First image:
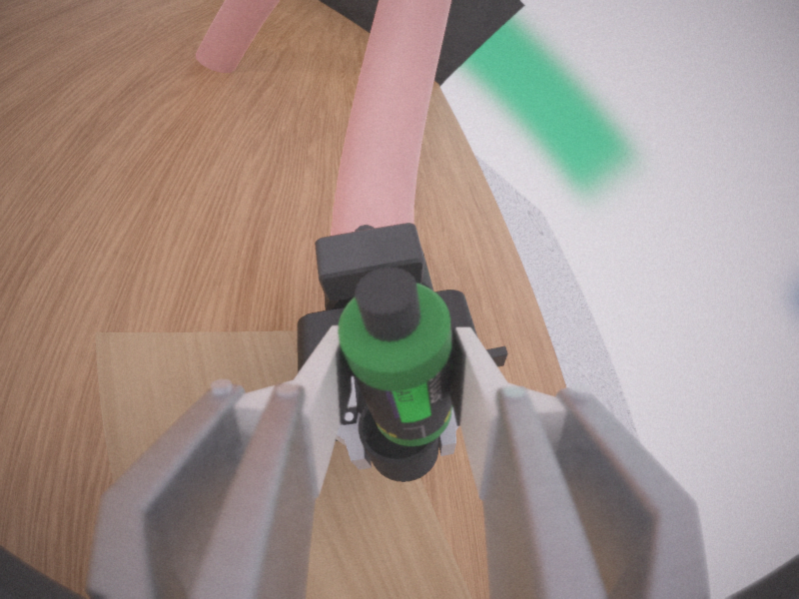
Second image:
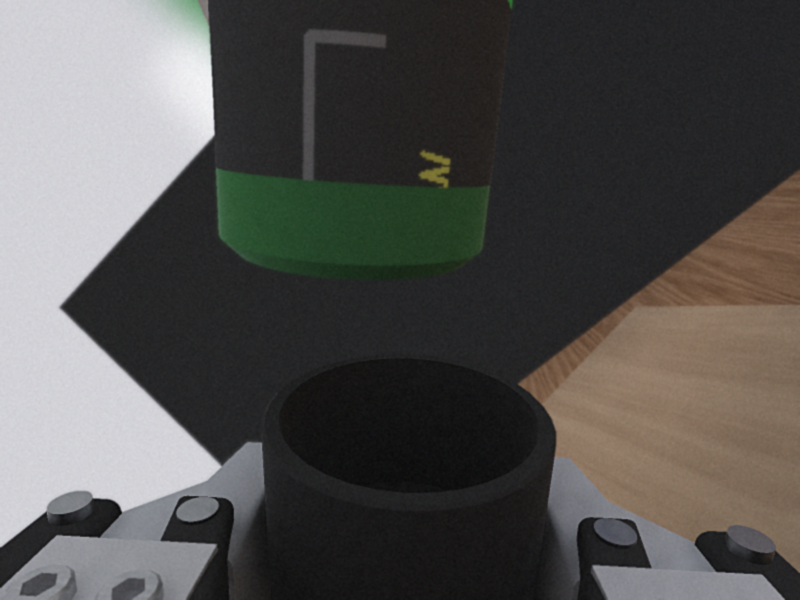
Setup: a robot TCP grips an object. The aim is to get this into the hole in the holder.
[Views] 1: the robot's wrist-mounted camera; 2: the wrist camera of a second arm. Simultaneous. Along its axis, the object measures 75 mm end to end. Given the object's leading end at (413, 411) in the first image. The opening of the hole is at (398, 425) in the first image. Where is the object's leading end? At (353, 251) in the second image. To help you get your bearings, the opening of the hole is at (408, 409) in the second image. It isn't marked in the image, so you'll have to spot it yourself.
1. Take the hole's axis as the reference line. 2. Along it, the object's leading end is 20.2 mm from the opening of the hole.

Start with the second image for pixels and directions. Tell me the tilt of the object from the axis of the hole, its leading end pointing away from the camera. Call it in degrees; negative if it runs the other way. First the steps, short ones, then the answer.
Leading end at (353, 251)
20 mm back along its center line: (360, 80)
If it were straight, that would be at (354, 80)
The difference has a component of 0.2 px nearer to the camera
At about 1.34 px/mm, that's 0.2 / 1.34 = 0.1 mm
Its back end leans asin(0.1 / 20) = 0° that way
Final answer: 0

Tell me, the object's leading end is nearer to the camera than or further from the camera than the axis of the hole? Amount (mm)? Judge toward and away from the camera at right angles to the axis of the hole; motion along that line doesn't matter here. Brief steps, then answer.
The second image: leading end at (353, 251), hole at (408, 409)
The first image: leading end at (413, 411), hole at (398, 425)
Let g be the gap along the axis, d the offset away from the second image's camera, and s the offset to the right in the second image
s ≈ -7.6 mm
In the second image it looks 19.3 mm out along the axis: 0.87 g + 0.49 d + 0.03 s = 19.3
In the first image it looks 4.0 mm out along the axis: 0.38 g - 0.92 d + 0.01 s = 4.0
Solving: g = 20.2 mm, d = 3.9 mm
Final answer: further, 3.9 mm
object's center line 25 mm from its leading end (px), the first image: (407, 383)
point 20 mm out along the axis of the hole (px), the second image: (414, 260)
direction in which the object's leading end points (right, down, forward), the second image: [-0.07, 0.95, 0.30]
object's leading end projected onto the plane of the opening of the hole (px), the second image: (353, 394)
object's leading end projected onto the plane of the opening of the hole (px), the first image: (415, 428)

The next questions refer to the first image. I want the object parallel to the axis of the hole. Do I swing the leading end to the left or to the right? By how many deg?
left, 2 deg

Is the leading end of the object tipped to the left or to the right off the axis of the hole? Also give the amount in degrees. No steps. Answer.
right, 2 deg

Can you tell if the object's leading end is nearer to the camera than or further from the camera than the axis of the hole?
nearer

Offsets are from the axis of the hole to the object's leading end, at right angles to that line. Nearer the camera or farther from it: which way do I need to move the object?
Farther from it.
